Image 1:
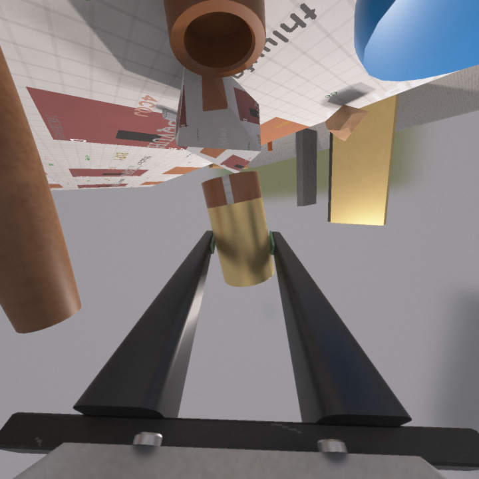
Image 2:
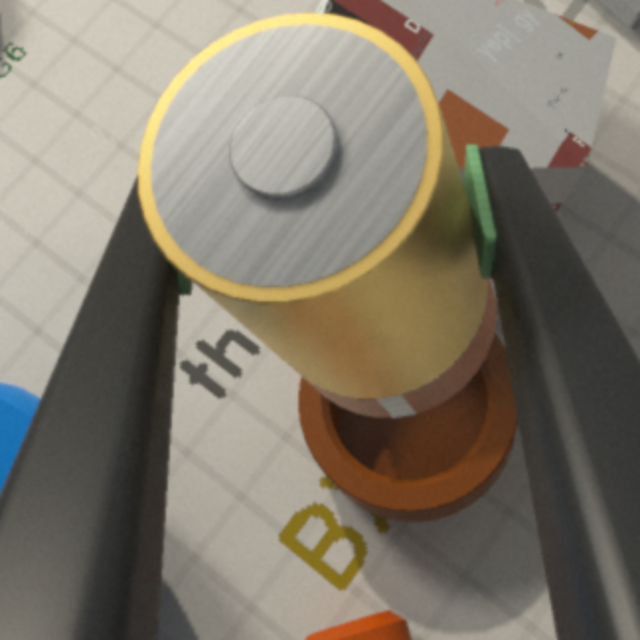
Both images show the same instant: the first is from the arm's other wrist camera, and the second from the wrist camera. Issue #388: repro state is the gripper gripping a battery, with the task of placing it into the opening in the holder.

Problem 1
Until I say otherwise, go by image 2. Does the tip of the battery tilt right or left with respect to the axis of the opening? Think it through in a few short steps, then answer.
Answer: Tip at (390, 312)
50 mm back along its center line: (311, 189)
If it were straight, that would be at (357, 181)
The difference has a component of 46.7 px left
At about 8.81 px/mm, that's 46.7 / 8.81 = 5.3 mm
Its rear end leans asin(5.3 / 50) = 6° that way, so its tip points right
Answer: right
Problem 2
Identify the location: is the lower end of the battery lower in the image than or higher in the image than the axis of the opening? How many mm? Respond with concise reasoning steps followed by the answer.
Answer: Tip at (390, 312), opening at (407, 397)
Gap along the axis ≈ 61.4 mm
Pushed straight in, it lands at (412, 398)
Its miss has a component of 1.1 px down in the image
Scale that way ≈ 4.75 px/mm
Offset = 1.1 / 4.75 = 0.2 mm
Answer: lower, 0.2 mm
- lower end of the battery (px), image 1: (229, 177)
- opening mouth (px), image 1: (218, 48)
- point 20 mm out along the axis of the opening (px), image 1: (223, 94)
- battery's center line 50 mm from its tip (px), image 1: (245, 258)
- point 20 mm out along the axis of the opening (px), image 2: (401, 374)
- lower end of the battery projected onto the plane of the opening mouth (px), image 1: (216, 48)
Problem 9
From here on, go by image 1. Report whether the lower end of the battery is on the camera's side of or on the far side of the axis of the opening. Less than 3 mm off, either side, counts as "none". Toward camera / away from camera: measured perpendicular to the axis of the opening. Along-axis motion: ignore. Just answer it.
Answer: none
